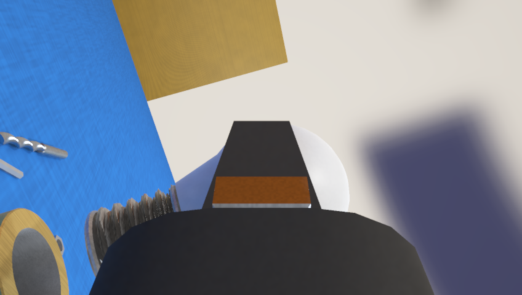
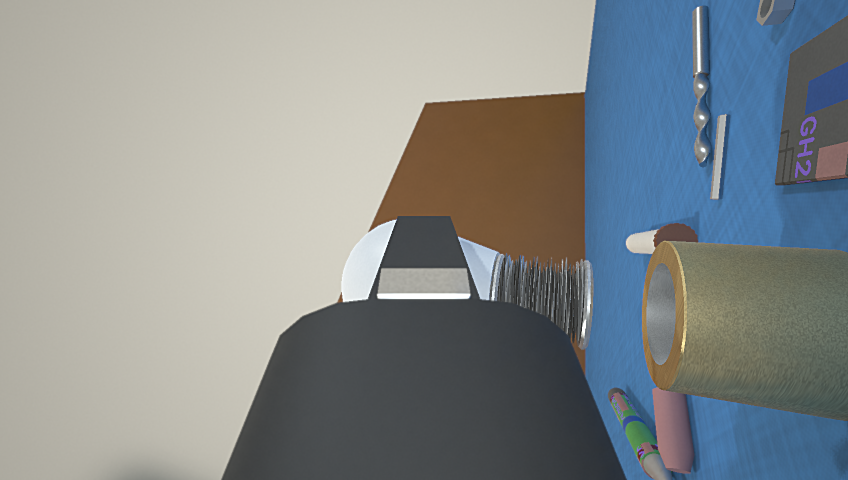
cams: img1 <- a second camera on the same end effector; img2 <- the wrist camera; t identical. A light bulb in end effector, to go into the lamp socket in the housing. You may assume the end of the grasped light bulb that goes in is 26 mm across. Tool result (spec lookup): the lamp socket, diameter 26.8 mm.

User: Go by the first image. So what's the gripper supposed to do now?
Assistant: It's lined up and straight, so slide it straight in.
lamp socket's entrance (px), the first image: (38, 273)
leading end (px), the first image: (101, 253)
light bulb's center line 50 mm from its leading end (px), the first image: (263, 198)
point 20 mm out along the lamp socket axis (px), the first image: (110, 249)
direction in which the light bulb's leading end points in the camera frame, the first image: [-0.94, 0.30, -0.16]
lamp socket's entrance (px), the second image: (659, 312)
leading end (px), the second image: (588, 304)
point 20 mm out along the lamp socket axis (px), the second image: (578, 304)
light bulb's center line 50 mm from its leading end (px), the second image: (422, 286)
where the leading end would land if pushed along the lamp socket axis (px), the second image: (659, 312)
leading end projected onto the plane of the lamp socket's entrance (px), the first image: (39, 274)
